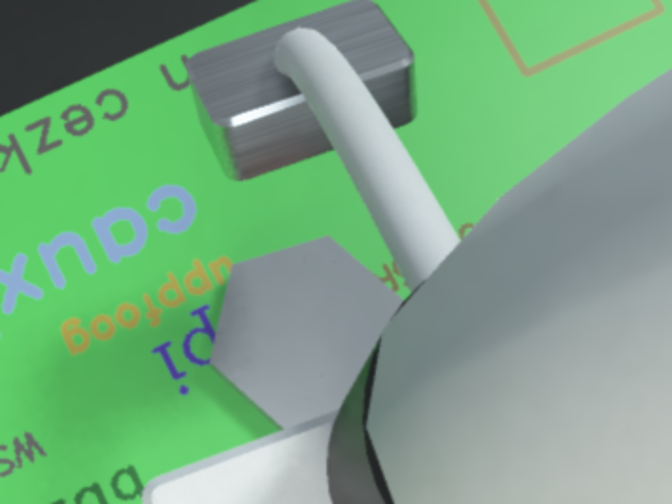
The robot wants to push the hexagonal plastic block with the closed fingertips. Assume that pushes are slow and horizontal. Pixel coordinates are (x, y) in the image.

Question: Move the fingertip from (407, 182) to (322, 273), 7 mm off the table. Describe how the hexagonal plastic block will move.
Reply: It slides, and turns counterclockwise by about 10° (seen from above).
